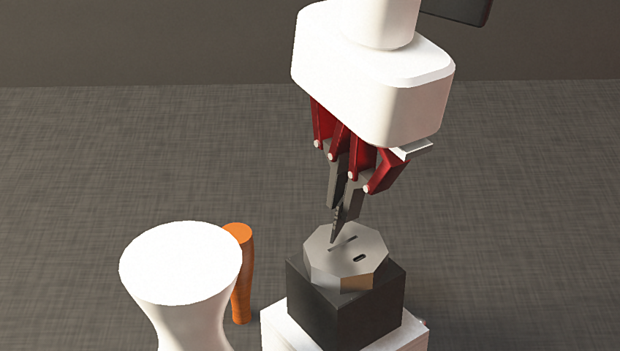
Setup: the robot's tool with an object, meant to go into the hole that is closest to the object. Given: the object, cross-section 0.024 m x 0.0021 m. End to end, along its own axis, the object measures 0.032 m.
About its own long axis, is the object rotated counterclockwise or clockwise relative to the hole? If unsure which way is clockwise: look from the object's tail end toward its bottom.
counterclockwise
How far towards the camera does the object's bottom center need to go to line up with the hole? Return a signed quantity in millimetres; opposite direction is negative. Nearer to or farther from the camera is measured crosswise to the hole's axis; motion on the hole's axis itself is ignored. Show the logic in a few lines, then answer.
Bottom at x=337, y=232, hole at x=342, y=243
Gap along the axis ≈ 5.1 mm
Pushed straight in, it lands at x=337, y=238
Its miss has a component of 4.8 px away from the camera
Scale that way ≈ 1.0 px/mm
Offset = 4.8 / 1.0 = 4.8 mm
Final answer: 4.8
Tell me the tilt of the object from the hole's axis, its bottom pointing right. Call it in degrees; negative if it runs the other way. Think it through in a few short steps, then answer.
Bottom at x=337, y=232
10 mm back along its center line: x=339, y=221
If it were straight, that would be at x=337, y=221
The difference has a component of 1.9 px right
At about 1.52 px/mm, that's 1.9 / 1.52 = 1.2 mm
Its tail end leans asin(1.2 / 10) = 7° that way, so its bottom points left
Final answer: -7
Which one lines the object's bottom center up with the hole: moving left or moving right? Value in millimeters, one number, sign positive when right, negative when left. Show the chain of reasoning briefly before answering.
Bottom at x=337, y=232, hole at x=342, y=243
Gap along the axis ≈ 5.1 mm
Pushed straight in, it lands at x=337, y=238
Its miss has a component of 5.5 px left
Scale that way ≈ 1.5 px/mm
Offset = 5.5 / 1.5 = 3.7 mm
Final answer: 3.7
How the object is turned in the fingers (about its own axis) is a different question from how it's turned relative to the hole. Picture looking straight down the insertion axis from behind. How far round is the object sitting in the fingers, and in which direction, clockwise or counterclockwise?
32° counterclockwise
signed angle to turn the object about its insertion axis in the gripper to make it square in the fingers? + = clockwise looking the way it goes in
+32°
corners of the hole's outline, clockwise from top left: x=327, y=249, x=356, y=235, x=358, y=237, x=329, y=252
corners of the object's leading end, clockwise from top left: x=342, y=221, x=345, y=222, x=332, y=244, x=329, y=243
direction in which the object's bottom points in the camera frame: [-0.12, 0.78, 0.62]
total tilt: 7 deg
